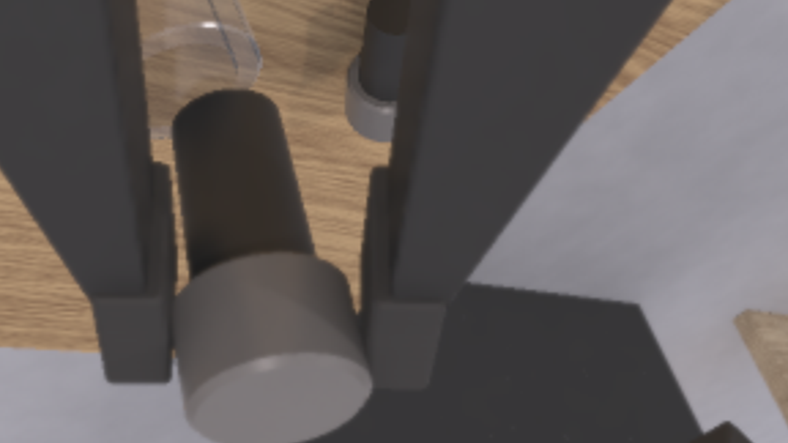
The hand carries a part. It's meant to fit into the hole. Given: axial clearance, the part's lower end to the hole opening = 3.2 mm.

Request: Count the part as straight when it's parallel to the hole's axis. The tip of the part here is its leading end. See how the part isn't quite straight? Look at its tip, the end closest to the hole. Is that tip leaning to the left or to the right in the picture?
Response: Right

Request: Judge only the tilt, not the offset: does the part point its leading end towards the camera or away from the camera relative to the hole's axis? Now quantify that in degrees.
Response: 5 deg away

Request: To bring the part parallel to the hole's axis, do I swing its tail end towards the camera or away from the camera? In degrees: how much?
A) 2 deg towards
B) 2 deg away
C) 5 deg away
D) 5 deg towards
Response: C

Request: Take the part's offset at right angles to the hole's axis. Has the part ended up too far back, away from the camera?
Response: Yes
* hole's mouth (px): (177, 86)
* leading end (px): (225, 125)
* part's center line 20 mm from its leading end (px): (250, 254)
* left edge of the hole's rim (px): (118, 109)
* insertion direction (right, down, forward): [-0.32, -0.86, 0.39]
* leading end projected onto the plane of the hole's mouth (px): (218, 105)
